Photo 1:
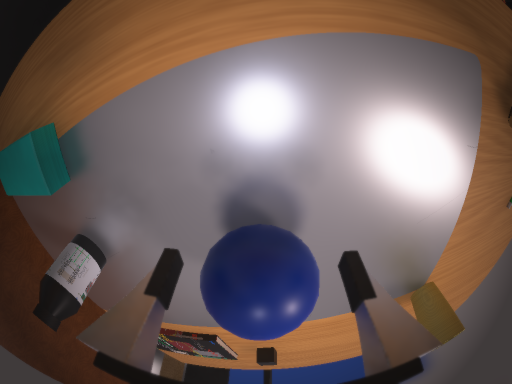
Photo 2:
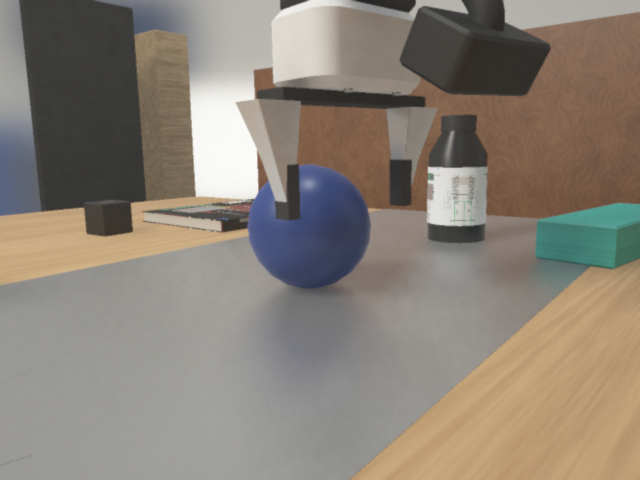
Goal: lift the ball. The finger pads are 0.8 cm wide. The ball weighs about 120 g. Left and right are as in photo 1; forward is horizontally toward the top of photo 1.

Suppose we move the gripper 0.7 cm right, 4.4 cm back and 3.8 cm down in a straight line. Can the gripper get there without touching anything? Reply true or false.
false
